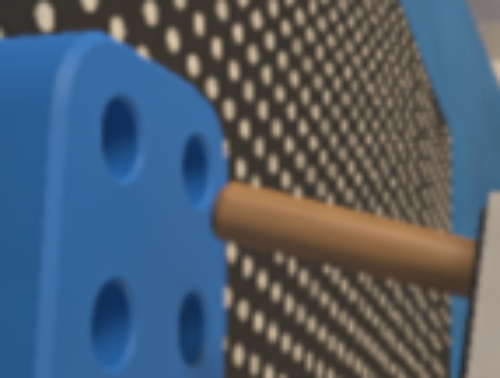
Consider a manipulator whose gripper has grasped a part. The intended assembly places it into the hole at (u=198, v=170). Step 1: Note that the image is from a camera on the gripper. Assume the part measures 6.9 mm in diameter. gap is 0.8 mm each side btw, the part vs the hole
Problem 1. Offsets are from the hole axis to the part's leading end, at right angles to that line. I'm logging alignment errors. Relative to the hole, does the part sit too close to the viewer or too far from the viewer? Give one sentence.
It sits too close to the viewer.
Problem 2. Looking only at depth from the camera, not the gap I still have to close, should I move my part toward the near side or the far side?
Toward the far side.
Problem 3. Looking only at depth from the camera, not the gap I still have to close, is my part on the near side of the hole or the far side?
It's on the near side.
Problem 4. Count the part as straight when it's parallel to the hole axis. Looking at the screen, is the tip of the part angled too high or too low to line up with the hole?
Too high
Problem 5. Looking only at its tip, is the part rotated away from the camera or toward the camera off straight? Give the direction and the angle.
Toward the camera, 9°
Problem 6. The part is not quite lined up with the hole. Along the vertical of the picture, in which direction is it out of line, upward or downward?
Downward
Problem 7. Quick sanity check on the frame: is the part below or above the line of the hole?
Below
